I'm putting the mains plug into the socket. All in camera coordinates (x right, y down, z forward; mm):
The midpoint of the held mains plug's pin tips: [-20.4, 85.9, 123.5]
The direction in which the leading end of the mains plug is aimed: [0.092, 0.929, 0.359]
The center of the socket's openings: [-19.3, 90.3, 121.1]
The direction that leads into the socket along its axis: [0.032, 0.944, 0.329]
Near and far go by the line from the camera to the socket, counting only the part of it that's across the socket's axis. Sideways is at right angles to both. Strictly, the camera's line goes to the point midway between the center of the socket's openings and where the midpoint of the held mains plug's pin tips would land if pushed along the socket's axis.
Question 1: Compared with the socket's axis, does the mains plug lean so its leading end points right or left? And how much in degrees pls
Right, 4°
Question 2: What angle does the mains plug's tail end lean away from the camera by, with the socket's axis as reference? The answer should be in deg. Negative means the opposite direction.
-1
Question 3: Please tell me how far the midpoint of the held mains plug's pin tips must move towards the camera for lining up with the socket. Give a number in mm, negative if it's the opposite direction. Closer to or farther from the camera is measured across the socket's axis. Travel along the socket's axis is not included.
3.9
